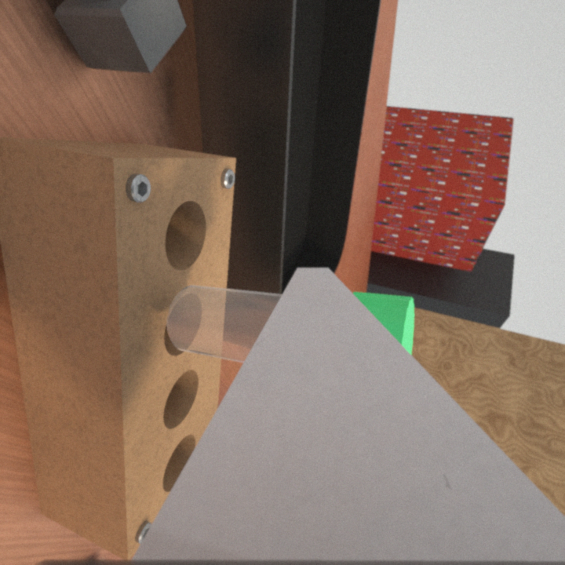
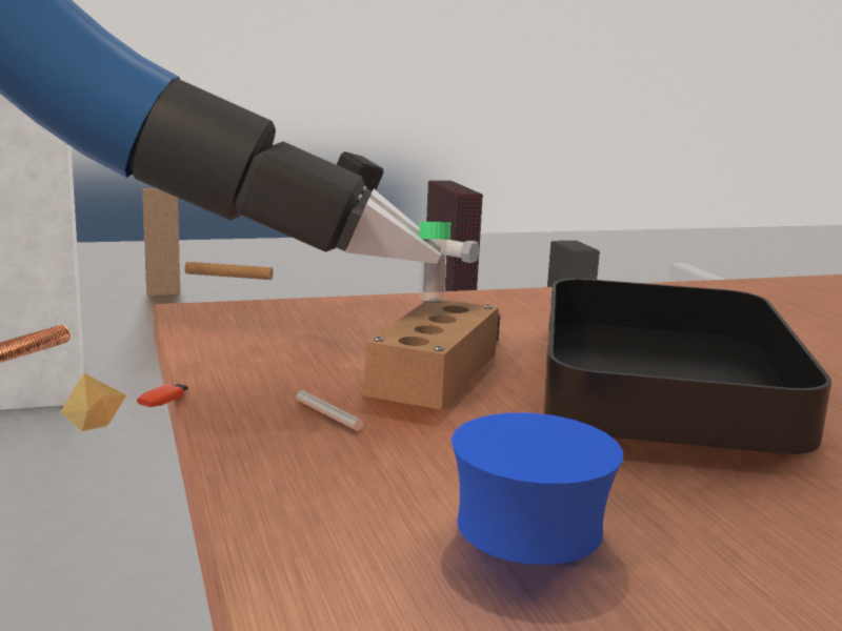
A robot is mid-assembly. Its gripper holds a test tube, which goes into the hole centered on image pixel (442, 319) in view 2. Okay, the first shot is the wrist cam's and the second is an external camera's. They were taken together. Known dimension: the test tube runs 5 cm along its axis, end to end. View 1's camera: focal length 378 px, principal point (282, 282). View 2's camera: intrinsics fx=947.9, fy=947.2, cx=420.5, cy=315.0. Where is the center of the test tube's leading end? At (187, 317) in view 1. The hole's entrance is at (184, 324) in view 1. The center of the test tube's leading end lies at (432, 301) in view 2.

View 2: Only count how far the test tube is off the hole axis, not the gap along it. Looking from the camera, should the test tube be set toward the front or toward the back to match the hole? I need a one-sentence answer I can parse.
It should be set toward the front.
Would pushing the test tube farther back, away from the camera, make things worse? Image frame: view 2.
Yes
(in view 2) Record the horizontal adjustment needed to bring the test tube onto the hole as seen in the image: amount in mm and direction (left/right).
7 mm right
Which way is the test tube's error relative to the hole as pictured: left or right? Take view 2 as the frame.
Left
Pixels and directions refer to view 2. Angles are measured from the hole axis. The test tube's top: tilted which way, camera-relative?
Away from the camera.
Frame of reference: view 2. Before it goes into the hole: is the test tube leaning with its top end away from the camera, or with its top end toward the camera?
away
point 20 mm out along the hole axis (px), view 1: (250, 344)
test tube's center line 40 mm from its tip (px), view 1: (355, 342)
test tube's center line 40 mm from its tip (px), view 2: (434, 237)
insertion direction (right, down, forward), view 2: [-0.04, 0.96, 0.28]
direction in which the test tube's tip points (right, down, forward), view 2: [-0.04, 1.00, 0.09]
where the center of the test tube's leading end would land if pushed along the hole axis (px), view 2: (431, 313)
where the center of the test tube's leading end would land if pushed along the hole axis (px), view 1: (160, 309)
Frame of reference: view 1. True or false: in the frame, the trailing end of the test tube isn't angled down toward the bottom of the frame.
True
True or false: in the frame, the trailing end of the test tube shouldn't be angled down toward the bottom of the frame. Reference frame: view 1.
False
